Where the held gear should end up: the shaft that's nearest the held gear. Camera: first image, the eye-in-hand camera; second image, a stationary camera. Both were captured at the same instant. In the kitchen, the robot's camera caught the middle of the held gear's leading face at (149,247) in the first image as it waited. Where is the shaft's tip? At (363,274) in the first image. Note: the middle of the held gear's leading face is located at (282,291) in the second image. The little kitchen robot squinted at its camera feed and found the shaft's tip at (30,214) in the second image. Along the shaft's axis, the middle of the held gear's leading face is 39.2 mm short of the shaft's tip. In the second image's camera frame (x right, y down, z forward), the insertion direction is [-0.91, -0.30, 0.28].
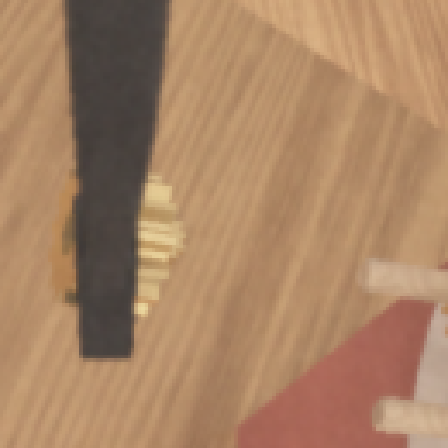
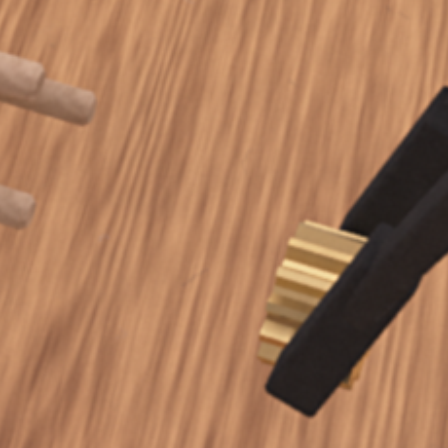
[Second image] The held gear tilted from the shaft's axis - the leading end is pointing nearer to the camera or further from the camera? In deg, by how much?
0 degrees
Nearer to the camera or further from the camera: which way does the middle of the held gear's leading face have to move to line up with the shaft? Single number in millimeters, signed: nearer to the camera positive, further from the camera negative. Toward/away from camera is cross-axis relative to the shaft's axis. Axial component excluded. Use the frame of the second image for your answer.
1.3
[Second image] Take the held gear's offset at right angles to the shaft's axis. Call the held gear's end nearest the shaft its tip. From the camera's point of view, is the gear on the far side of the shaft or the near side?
The far side
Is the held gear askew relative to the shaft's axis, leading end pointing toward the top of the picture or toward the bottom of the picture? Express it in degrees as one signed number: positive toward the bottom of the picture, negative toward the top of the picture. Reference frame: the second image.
0
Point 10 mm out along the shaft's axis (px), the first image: (312,265)
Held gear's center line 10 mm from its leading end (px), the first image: (90,238)
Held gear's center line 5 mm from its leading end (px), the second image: (315,301)
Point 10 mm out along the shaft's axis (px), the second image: (93,233)
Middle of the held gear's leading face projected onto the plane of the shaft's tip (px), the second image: (33,212)
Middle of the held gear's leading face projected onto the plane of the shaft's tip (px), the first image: (361,282)
